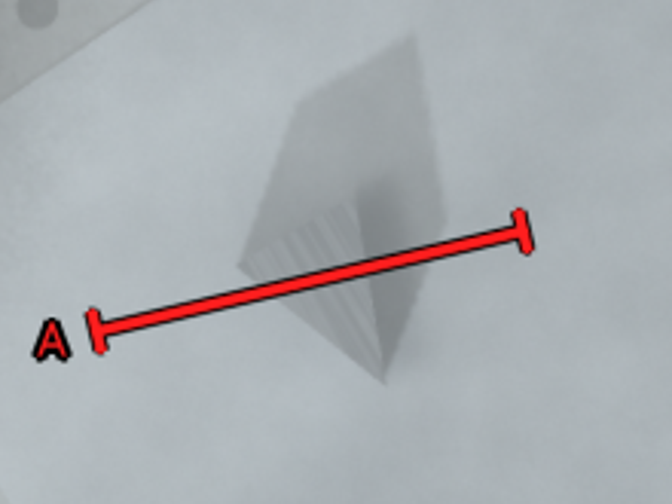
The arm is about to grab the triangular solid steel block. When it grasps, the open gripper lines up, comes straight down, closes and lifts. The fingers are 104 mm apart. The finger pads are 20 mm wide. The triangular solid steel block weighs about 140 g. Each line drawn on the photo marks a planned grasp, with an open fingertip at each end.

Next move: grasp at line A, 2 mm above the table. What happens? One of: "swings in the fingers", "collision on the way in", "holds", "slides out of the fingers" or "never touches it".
holds
